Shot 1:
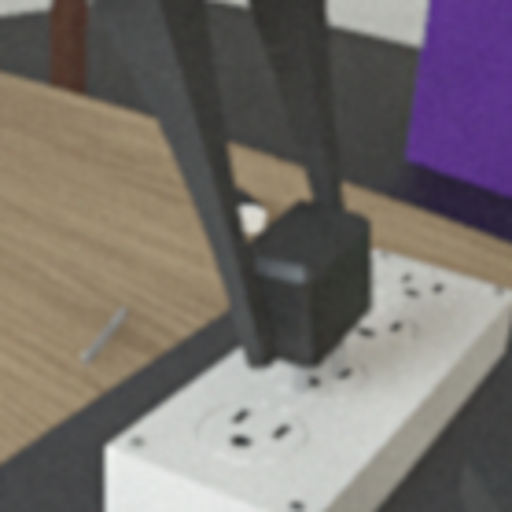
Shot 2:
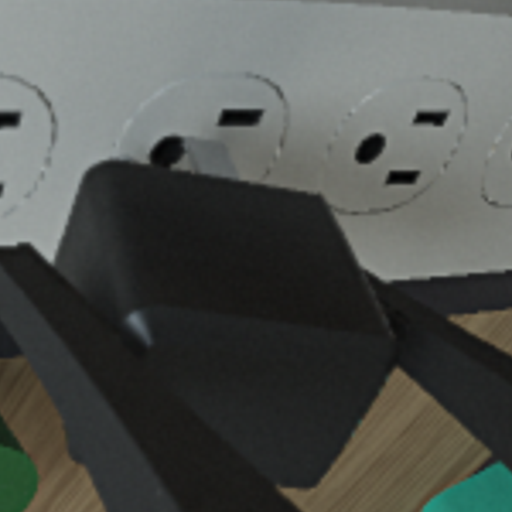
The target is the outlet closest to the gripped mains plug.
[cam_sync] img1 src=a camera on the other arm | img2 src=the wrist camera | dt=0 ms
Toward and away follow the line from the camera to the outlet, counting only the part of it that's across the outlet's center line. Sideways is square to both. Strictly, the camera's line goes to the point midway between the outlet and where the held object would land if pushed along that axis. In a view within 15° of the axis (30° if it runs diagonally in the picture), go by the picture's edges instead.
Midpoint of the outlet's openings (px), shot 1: (318, 373)
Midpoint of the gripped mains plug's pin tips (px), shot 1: (312, 377)
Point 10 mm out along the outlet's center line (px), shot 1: (322, 344)
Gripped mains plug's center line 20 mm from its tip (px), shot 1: (308, 321)
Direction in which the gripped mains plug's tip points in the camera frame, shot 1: [0.13, 0.74, 0.66]
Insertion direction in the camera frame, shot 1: [-0.06, 0.83, 0.55]
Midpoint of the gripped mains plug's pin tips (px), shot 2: (158, 172)
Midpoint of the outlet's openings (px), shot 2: (200, 151)
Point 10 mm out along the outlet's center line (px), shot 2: (228, 195)
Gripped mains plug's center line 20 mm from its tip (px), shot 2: (189, 259)
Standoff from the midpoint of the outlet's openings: 2.8 mm
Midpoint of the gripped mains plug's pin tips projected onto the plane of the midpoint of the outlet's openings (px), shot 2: (151, 160)
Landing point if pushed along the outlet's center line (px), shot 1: (311, 386)
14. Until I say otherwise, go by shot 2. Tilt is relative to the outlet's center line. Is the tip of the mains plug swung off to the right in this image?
Yes.
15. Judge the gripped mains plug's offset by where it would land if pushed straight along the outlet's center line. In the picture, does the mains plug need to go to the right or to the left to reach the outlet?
It needs to go to the right.
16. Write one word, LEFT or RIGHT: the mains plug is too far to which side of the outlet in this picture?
LEFT
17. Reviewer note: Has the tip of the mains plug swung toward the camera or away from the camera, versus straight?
The tip has swung 12° away from the camera.
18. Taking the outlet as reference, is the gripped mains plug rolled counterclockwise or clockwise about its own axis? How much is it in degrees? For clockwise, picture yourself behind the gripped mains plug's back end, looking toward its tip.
3° clockwise
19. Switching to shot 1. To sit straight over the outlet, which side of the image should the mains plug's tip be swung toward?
Left
